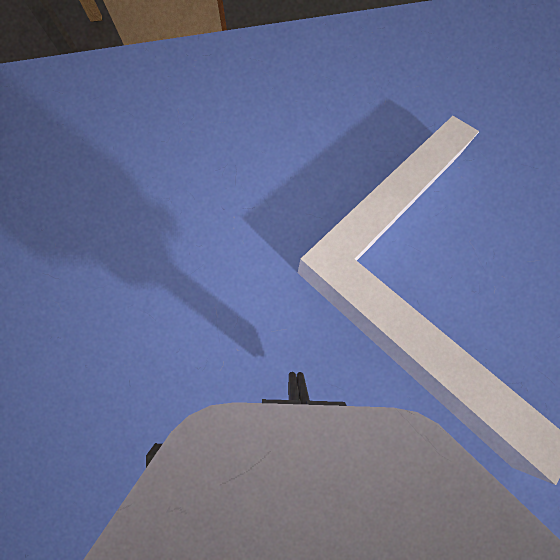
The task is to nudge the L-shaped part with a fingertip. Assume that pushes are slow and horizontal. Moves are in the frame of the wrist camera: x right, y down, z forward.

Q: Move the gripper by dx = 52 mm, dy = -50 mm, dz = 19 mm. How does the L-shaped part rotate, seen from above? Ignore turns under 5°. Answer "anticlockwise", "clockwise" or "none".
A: none
